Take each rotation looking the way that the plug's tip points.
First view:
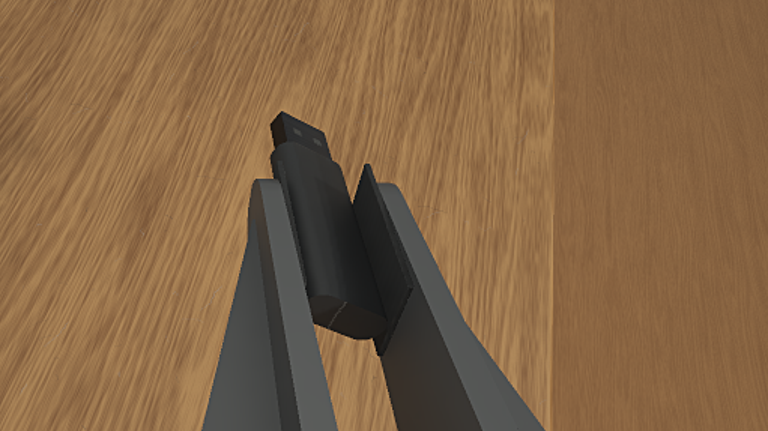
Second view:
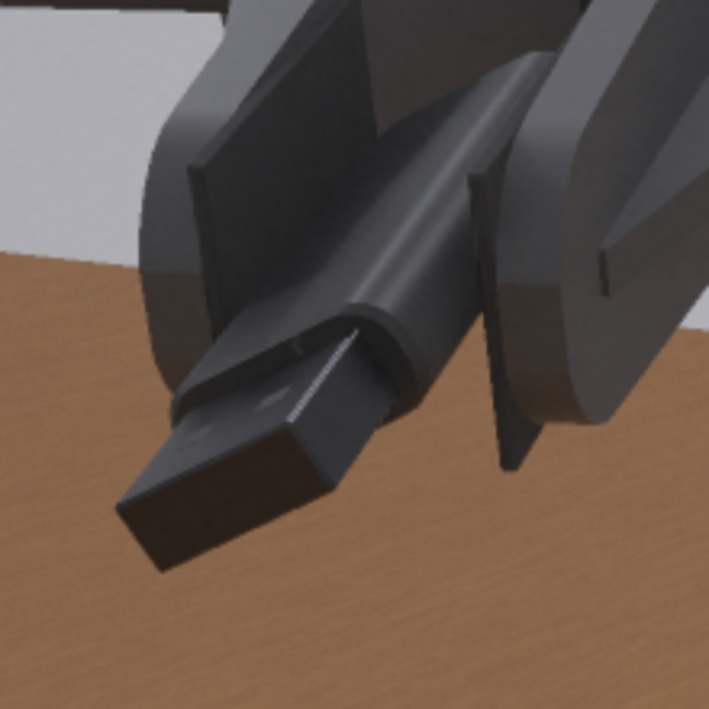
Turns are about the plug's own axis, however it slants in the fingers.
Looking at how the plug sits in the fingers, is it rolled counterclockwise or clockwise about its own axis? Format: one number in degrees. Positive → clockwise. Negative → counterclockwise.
+27.8
